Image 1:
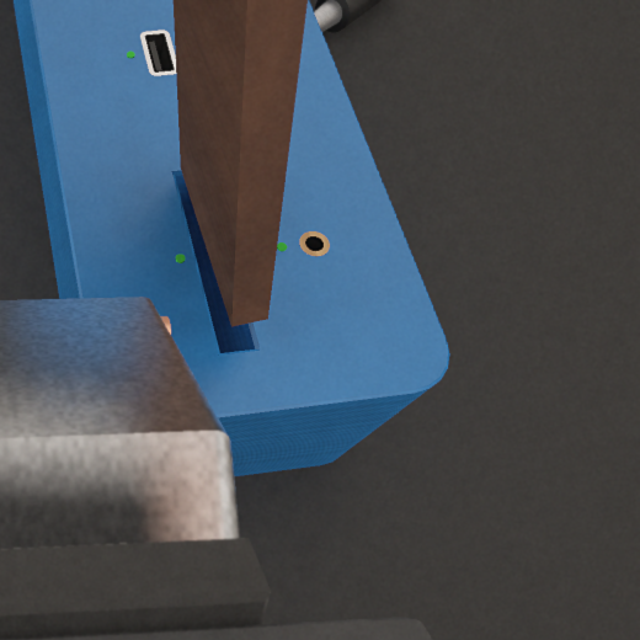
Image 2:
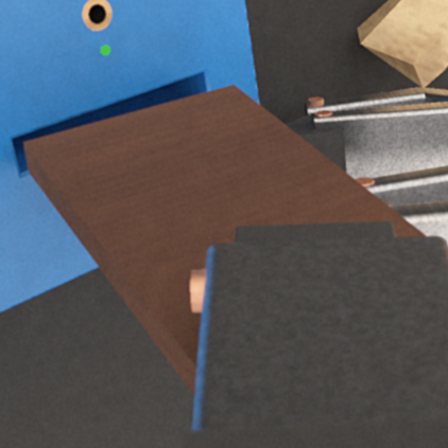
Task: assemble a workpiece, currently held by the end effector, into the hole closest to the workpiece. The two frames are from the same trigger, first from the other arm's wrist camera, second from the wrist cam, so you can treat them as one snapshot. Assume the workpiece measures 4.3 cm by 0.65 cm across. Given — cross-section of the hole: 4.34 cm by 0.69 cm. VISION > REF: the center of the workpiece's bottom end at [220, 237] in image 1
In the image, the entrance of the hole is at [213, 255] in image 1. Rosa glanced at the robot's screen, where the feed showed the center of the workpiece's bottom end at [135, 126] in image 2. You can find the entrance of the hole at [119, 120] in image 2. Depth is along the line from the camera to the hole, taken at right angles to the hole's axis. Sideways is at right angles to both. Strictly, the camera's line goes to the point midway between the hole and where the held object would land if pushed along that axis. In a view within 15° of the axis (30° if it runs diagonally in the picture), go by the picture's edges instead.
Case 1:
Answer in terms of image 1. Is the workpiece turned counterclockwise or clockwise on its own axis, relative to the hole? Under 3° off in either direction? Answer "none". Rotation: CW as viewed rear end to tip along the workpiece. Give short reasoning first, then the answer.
Across its tip, its midline runs from [203, 241] to [236, 233]
Matched to the hole, that would run from [203, 241] to [236, 233]
So it's rolled about 0°
So: none

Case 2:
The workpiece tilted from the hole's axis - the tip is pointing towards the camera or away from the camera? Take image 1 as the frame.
Towards

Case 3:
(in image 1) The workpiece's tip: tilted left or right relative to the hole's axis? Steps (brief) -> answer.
Tip at [220, 237]
30 mm back along its center line: [223, 106]
If it were straight, that would be at [263, 123]
The difference has a component of 44.2 px left
At about 6.41 px/mm, that's 44.2 / 6.41 = 6.9 mm
Its rear end leans asin(6.9 / 30) = 13° that way, so its tip points right
So: Right

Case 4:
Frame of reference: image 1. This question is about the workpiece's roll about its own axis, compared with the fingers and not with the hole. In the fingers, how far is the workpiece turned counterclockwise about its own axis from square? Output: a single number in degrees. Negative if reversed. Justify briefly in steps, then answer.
Across its tip, its midline runs from [203, 241] to [236, 233]
Square in the fingers, that would run from [203, 241] to [236, 233]
So it's rolled about 0°
So: 0
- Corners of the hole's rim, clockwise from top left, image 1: [175, 173], [206, 170], [256, 347], [221, 351]
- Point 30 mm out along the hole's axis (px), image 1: [252, 151]
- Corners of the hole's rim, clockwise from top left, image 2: [12, 139], [205, 72], [211, 103], [22, 174]
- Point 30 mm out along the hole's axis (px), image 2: [208, 154]
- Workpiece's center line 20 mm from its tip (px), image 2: [181, 172]
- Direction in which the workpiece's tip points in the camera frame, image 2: [-0.55, -0.46, 0.70]
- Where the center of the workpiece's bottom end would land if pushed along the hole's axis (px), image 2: [119, 119]
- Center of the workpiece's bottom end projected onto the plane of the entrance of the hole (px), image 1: [213, 255]

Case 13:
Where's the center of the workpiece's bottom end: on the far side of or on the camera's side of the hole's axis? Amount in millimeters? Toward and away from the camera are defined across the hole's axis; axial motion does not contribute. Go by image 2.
0.1 mm to the camera's side

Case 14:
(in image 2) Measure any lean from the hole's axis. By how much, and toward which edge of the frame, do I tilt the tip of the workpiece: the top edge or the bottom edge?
14° toward the bottom edge
